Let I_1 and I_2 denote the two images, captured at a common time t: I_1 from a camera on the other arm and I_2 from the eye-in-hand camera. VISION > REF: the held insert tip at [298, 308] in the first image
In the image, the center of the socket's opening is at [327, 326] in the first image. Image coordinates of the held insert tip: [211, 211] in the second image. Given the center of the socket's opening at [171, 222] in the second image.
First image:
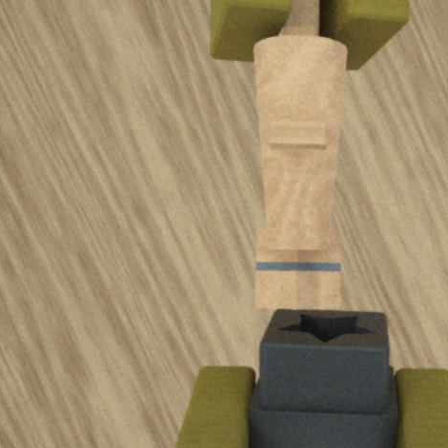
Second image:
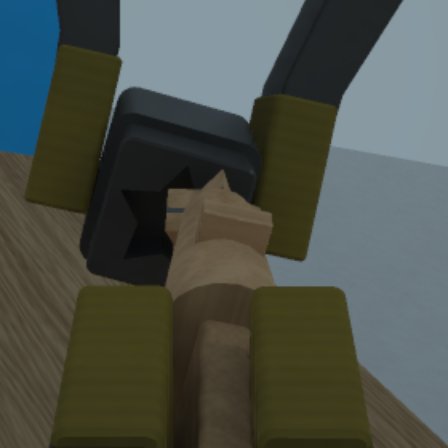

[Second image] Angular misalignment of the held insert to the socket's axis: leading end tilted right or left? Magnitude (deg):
3 degrees right
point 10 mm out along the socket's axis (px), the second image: [171, 243]
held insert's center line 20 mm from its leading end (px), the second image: [211, 292]
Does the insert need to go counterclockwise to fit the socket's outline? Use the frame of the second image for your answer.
No
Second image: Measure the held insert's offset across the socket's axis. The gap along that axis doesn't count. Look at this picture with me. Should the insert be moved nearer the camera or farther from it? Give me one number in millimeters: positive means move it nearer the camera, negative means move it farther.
-2.1 mm
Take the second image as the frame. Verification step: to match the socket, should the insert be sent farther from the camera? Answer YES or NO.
YES
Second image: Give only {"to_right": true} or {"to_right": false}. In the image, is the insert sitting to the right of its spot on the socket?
{"to_right": true}
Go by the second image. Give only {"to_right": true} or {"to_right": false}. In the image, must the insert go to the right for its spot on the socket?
{"to_right": false}
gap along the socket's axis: 3.9 mm
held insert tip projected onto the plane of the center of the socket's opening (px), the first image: [297, 333]
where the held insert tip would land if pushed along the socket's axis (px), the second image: [210, 203]
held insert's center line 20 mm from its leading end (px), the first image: [299, 175]
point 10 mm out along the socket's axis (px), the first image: [329, 263]
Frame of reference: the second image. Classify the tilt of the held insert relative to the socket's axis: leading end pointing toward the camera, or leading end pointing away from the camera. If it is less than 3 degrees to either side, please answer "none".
toward
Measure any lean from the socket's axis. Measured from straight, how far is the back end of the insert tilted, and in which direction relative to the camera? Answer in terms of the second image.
13°, away from the camera
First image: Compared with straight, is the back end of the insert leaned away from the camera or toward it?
Away from the camera
